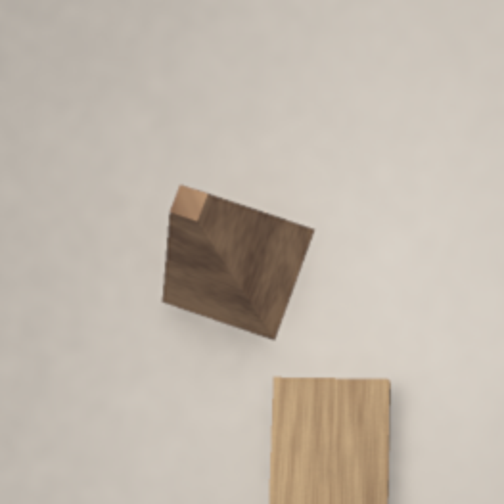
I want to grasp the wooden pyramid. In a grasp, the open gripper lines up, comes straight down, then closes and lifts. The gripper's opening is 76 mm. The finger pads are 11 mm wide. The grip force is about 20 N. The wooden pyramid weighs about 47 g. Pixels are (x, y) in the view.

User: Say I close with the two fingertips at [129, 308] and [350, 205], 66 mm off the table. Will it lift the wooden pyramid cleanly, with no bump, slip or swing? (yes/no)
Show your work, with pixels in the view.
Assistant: Way in: clear.
The fingers overlap it by 22 mm from their tips.
They meet a corner or a slope.
That's too steep for friction to hold.
Answer: no
